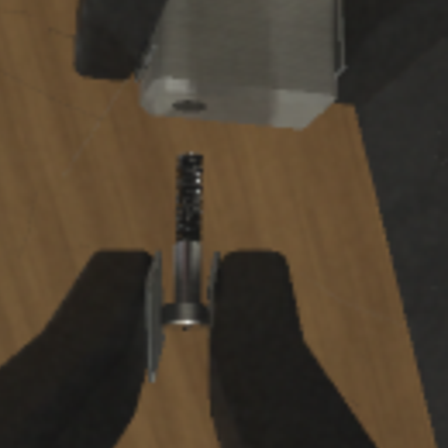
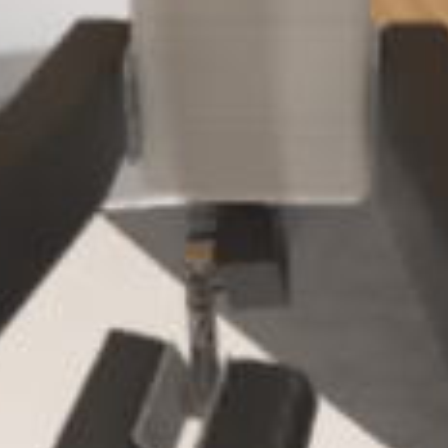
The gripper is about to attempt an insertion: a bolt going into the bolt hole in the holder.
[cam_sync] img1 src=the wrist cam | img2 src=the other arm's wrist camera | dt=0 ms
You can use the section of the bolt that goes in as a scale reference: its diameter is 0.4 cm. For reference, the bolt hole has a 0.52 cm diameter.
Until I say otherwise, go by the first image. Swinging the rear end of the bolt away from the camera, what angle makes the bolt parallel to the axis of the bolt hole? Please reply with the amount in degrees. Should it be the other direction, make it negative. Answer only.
0

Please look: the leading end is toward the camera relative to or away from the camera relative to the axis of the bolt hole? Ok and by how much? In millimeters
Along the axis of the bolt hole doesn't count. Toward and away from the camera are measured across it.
Toward, 3.9 mm

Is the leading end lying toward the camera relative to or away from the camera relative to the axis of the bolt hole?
Toward
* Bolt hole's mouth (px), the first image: [189, 106]
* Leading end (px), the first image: [190, 156]
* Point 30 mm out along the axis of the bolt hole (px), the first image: [185, 304]
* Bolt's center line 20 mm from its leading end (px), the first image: [187, 292]
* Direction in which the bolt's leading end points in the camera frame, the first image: [-0.01, -0.93, 0.36]
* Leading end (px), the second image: [197, 252]
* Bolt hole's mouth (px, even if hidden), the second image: [202, 177]
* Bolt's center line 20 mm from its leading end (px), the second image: [205, 378]
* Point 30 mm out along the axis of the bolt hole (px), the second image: [213, 367]
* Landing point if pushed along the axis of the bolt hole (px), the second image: [194, 192]
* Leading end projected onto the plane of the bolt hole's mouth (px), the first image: [191, 97]
